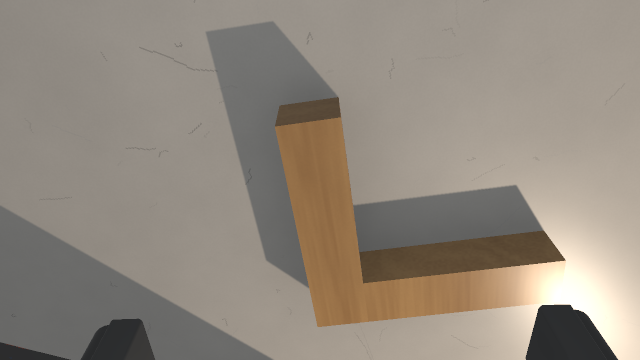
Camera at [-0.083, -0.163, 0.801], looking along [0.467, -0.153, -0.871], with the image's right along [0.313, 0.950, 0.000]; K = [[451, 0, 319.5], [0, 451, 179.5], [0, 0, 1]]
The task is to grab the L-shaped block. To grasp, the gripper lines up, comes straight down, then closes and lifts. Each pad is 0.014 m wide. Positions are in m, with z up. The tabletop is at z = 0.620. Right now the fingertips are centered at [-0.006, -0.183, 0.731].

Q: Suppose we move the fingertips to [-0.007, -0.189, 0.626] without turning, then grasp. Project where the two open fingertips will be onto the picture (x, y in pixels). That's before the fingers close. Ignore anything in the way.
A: [218, 146] and [416, 138]

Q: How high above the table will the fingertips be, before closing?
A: 0.006 m

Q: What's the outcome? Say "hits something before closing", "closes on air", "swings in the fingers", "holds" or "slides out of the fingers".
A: holds
